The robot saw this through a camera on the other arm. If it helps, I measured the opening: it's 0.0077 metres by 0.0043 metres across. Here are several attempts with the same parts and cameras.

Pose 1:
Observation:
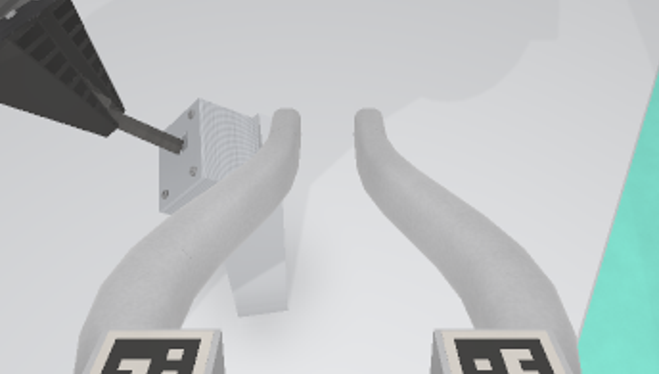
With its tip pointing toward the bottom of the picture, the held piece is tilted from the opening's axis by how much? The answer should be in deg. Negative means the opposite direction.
6
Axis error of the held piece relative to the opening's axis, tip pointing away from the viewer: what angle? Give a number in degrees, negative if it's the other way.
-20
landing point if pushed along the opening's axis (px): [184, 148]
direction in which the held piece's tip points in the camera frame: [0.86, 0.42, 0.29]

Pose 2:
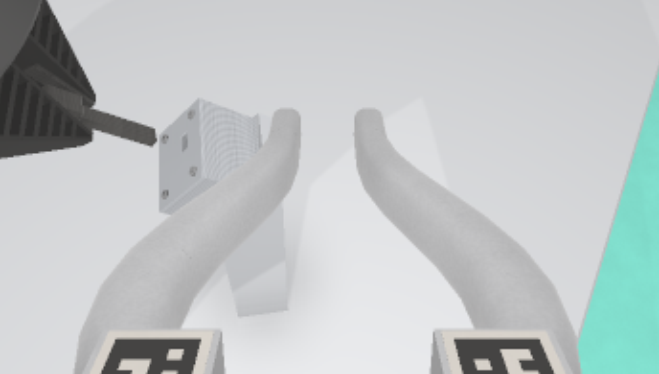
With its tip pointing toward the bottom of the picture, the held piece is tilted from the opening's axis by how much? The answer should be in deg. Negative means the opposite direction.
0
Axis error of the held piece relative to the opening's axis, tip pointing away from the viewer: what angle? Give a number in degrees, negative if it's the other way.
3
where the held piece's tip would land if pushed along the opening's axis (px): [178, 145]
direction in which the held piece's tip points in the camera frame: [0.70, 0.30, 0.65]

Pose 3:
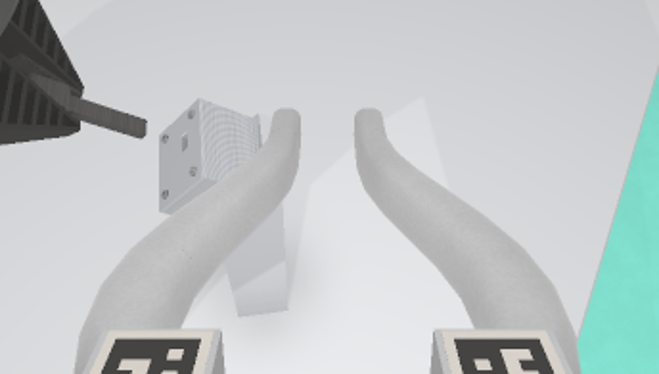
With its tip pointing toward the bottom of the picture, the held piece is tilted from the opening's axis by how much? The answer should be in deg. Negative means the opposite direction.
0
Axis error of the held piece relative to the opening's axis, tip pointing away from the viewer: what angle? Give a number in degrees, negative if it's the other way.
0
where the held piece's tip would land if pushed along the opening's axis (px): [183, 142]
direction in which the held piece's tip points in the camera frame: [0.73, 0.30, 0.62]

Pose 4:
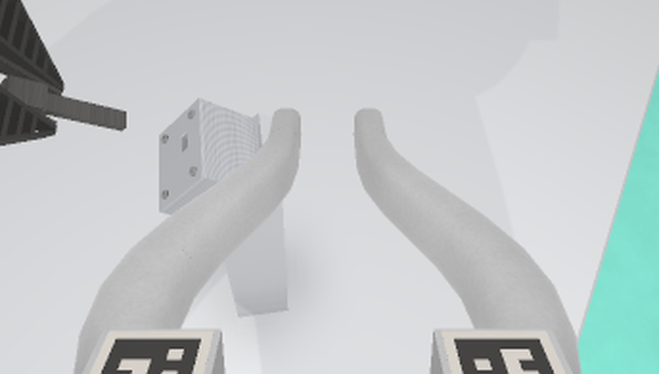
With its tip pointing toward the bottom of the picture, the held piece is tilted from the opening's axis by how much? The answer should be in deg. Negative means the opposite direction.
-5
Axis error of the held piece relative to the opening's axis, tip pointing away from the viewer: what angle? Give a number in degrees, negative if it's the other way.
4
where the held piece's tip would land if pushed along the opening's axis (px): [176, 138]
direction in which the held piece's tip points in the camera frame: [0.71, 0.22, 0.67]

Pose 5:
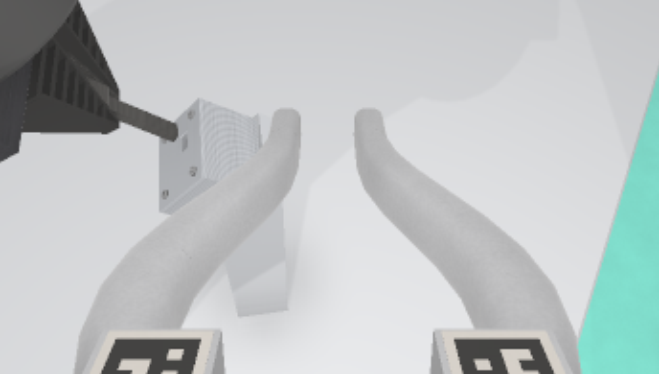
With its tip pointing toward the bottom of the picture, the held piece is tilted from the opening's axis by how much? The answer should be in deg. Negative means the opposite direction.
4
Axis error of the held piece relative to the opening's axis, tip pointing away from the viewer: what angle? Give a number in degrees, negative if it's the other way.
0
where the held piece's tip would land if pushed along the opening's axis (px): [181, 135]
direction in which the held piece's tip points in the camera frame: [0.71, 0.36, 0.61]

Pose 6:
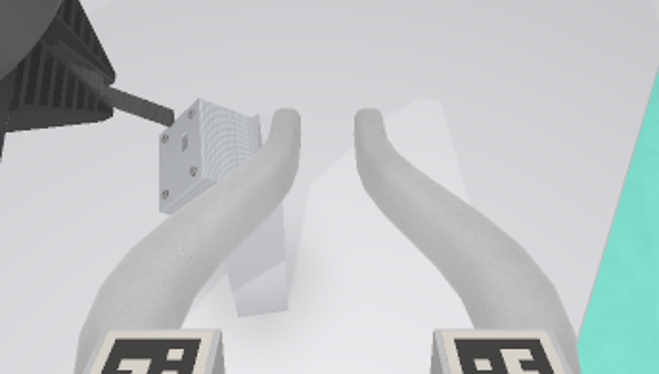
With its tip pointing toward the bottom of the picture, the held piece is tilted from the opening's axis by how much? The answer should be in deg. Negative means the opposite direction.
1
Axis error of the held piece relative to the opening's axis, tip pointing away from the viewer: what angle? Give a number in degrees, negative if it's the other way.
-3
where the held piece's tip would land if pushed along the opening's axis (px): [183, 122]
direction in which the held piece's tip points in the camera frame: [0.75, 0.32, 0.58]

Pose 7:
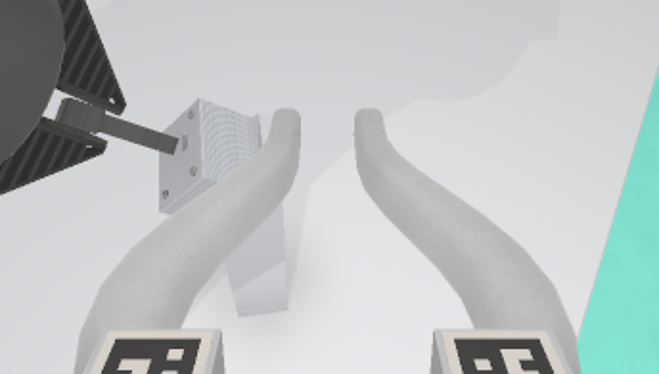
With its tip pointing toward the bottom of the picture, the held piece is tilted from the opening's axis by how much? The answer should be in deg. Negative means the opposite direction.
1
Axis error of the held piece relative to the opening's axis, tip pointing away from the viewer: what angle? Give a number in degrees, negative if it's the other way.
-5
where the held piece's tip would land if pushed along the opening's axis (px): [178, 147]
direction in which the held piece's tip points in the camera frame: [0.77, 0.32, 0.55]

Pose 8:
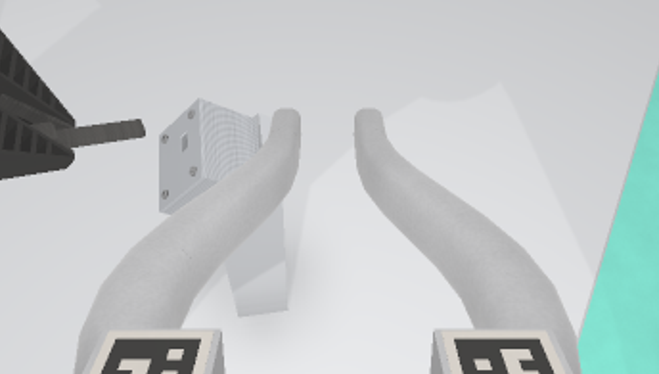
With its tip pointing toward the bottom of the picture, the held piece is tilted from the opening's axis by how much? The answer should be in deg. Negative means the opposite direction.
-26
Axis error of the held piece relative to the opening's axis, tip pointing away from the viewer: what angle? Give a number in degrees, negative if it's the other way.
-8
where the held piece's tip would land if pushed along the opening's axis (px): [180, 139]
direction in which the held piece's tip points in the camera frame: [0.86, -0.13, 0.49]
